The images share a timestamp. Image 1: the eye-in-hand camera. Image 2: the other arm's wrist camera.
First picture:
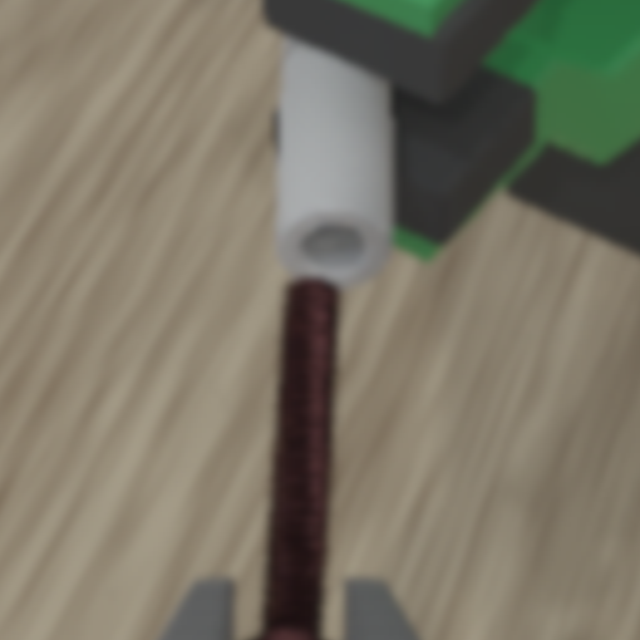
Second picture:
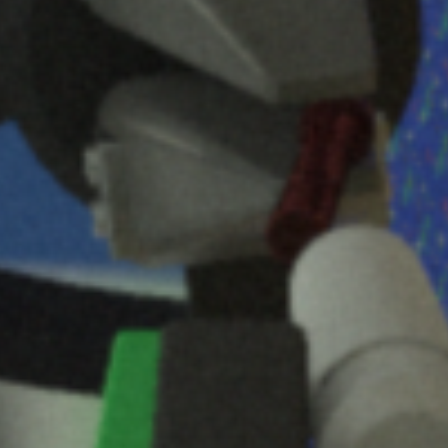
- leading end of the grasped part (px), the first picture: [312, 291]
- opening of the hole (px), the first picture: [334, 251]
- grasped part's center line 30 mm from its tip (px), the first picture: [292, 623]
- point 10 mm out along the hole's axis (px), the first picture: [333, 334]
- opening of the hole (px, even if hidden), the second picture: [358, 290]
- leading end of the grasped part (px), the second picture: [295, 237]
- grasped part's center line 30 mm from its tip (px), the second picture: [333, 139]
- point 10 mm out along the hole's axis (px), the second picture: [346, 251]
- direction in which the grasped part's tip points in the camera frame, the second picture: [-0.09, 0.43, -0.90]
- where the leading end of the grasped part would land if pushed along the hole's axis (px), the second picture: [302, 272]
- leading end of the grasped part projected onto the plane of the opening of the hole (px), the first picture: [314, 215]
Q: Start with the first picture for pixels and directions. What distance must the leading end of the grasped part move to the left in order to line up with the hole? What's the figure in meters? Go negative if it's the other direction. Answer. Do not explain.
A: -0.002
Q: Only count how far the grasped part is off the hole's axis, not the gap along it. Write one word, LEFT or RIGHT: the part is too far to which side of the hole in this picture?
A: LEFT
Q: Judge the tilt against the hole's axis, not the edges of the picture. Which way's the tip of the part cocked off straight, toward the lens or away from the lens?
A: Toward
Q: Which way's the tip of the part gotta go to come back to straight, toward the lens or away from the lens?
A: Away
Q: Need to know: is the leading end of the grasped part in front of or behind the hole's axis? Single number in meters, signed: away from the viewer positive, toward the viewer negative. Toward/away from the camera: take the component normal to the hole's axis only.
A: -0.004
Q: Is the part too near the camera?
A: Yes
